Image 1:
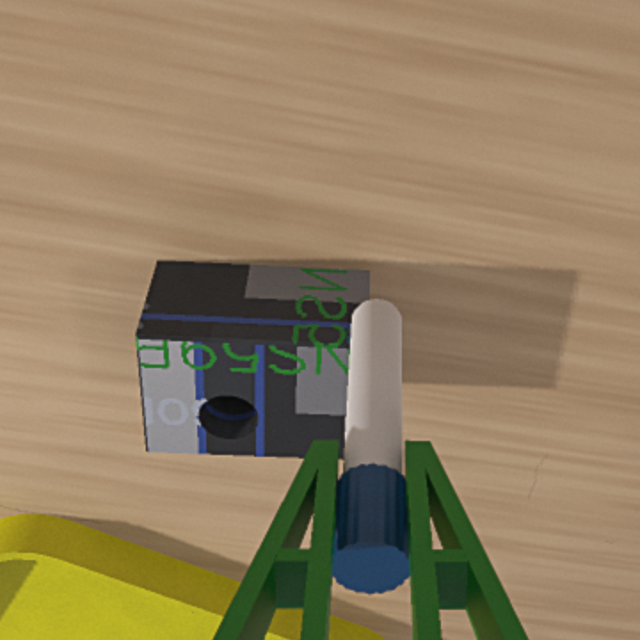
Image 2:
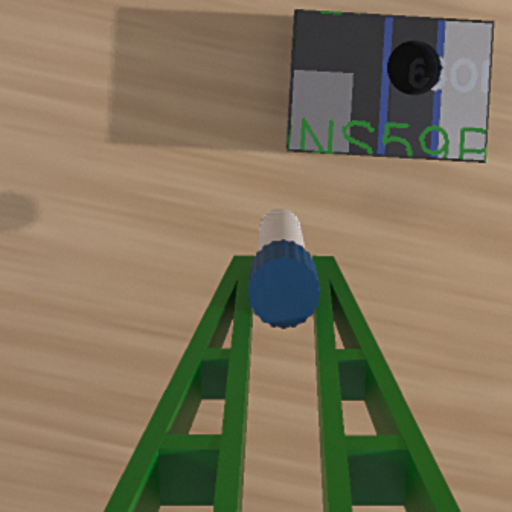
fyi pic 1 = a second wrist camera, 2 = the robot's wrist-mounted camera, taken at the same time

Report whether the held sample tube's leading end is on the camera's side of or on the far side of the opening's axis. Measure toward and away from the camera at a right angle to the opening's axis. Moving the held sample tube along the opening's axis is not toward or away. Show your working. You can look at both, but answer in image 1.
Tip at (376, 316), opening at (228, 417)
Gap along the axis ≈ 9.2 mm
Pushed straight in, it lands at (376, 283)
Its miss has a component of 145.6 px towards the camera
Scale that way ≈ 4.1 px/mm
Offset = 145.6 / 4.1 = 35.5 mm
Answer: Camera's side
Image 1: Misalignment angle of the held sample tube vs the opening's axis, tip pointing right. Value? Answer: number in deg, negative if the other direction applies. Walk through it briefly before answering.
Tip at (376, 316)
50 mm back along its center line: (370, 559)
If it were straight, that would be at (376, 561)
The difference has a component of 6.3 px left
At about 7.71 px/mm, that's 6.3 / 7.71 = 0.8 mm
Its rear end leans asin(0.8 / 50) = 1° that way, so its tip points right
Answer: 1
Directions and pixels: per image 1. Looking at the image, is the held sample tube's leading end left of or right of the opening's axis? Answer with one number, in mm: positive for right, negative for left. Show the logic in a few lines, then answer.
Tip at (376, 316), opening at (228, 417)
Gap along the axis ≈ 9.2 mm
Pushed straight in, it lands at (376, 283)
Its miss has a component of 134.8 px right
Scale that way ≈ 5.42 px/mm
Offset = 134.8 / 5.42 = 24.9 mm
Answer: 24.9
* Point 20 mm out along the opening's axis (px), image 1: (215, 497)
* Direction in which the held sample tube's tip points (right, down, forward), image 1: [0.01, -0.56, 0.83]
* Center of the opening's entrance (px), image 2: (414, 67)
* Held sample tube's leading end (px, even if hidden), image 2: (279, 228)
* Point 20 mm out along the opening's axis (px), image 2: (429, 67)
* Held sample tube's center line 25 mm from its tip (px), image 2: (281, 254)
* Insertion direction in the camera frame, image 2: [-0.01, 0.00, 1.00]
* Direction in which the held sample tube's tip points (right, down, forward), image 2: [-0.03, -0.01, 1.00]
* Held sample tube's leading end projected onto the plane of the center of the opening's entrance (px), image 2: (280, 220)
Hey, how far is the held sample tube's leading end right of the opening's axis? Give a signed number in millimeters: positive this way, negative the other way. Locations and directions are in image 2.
-28.7
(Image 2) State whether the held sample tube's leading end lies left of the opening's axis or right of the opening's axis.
Left
